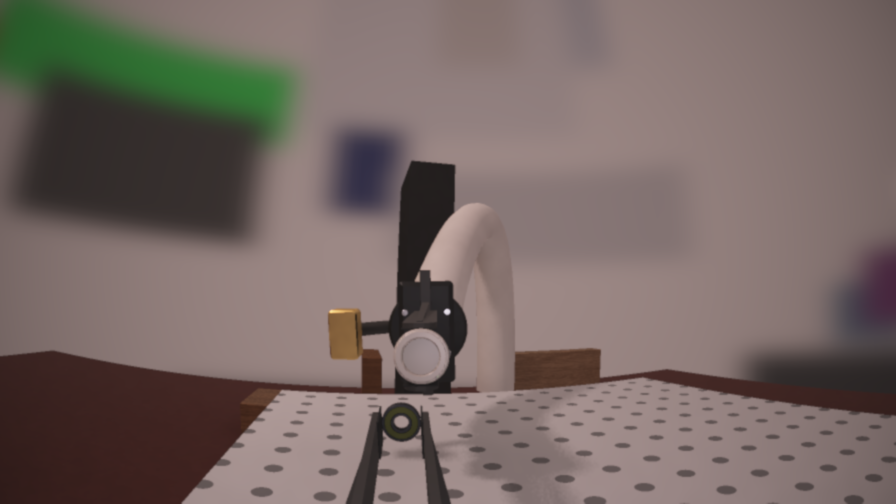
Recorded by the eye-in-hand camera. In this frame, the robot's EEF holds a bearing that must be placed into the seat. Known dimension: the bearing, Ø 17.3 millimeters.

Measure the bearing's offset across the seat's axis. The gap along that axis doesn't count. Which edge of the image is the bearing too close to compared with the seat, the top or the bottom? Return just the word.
bottom
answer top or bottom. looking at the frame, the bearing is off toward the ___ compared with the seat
bottom
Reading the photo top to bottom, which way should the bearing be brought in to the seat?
Toward the top
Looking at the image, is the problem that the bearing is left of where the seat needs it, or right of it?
It's left of it.
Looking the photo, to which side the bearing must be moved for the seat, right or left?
Right
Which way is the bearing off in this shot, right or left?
It's off to the left.
